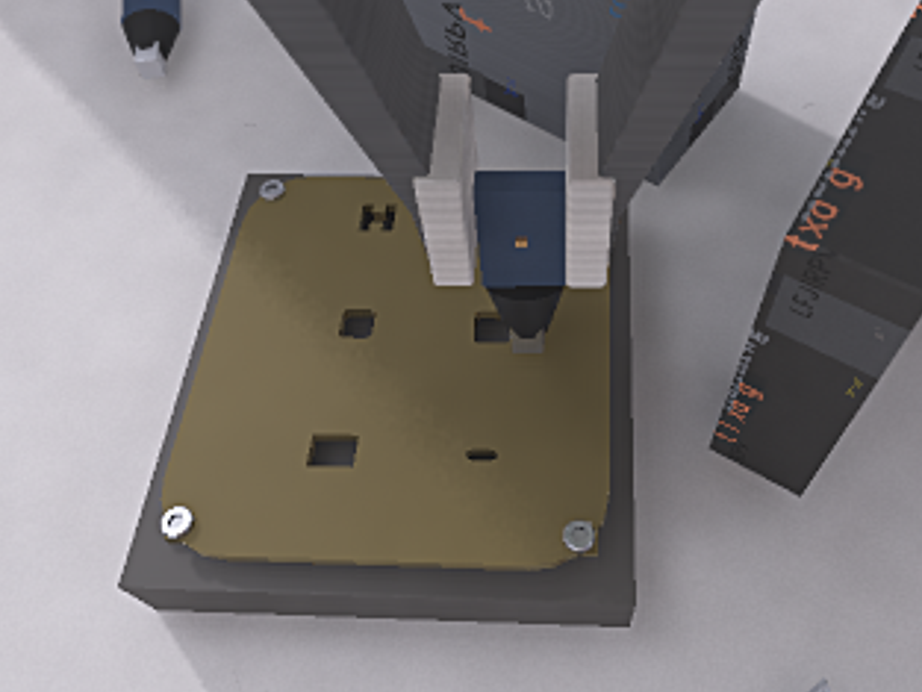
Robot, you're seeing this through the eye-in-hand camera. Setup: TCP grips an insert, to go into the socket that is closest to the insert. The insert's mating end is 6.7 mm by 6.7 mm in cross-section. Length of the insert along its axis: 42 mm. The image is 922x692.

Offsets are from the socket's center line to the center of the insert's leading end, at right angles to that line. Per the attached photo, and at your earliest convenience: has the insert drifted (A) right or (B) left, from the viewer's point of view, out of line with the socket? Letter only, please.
A
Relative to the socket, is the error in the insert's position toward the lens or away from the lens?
Toward the lens
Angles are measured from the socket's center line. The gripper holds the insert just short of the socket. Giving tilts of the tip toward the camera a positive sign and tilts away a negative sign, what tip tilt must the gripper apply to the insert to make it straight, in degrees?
-10°
